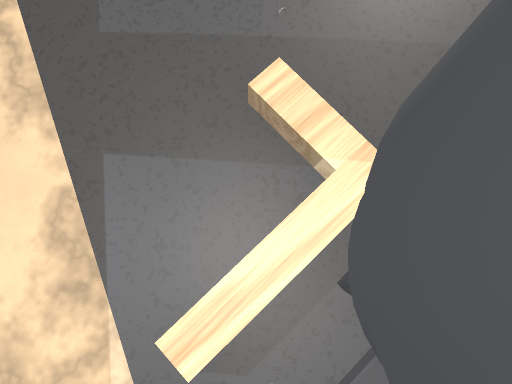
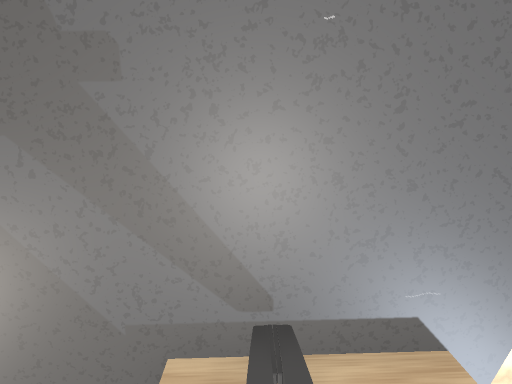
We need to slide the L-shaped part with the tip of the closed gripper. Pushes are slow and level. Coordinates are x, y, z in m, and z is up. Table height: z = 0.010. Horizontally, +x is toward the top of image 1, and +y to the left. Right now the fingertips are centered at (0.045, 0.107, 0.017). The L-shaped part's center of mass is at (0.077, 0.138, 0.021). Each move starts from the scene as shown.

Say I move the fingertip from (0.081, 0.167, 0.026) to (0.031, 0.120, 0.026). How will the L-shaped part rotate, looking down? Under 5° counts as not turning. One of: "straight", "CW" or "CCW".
CCW

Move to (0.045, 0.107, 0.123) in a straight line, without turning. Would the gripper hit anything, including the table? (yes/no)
no

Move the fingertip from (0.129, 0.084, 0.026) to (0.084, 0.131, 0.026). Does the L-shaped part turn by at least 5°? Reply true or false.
false

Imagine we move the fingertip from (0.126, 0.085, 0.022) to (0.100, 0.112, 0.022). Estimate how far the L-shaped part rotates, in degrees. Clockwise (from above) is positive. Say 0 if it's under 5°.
0

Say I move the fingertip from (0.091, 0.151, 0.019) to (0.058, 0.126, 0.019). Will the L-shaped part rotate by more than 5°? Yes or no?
No

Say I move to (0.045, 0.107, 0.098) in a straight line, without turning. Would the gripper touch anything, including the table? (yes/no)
no

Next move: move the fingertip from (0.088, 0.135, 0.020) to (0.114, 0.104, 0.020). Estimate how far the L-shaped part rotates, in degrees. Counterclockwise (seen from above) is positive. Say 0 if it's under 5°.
0

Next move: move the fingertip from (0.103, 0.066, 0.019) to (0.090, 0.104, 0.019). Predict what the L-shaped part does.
It slides along with almost no turn.

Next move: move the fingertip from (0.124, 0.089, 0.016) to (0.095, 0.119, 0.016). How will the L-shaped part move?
It slides along with almost no turn.
